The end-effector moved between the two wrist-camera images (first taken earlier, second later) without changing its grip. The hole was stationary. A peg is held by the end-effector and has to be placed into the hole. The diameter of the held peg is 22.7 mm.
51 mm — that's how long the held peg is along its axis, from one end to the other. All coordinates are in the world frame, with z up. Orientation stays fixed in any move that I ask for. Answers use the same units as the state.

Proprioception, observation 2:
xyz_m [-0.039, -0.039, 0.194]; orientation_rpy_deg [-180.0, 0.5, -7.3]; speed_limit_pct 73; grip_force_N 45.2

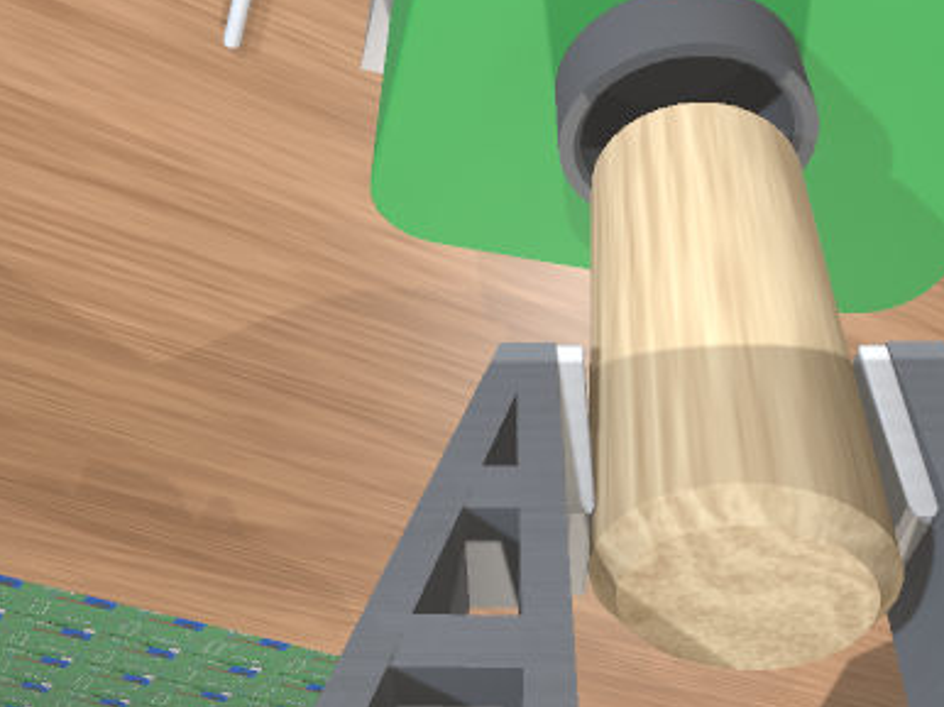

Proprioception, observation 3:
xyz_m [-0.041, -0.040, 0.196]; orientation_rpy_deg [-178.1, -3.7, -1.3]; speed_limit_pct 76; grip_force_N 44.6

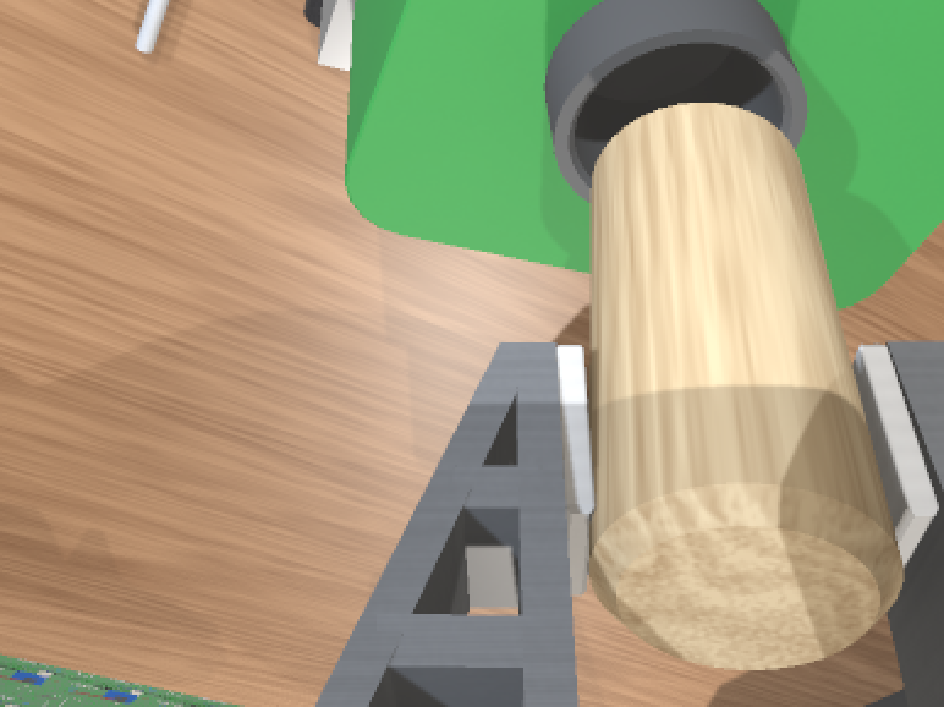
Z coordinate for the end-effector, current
0.196

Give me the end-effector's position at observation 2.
[-0.039, -0.039, 0.194]

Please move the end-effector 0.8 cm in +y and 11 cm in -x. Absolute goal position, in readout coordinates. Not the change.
[-0.151, -0.032, 0.196]
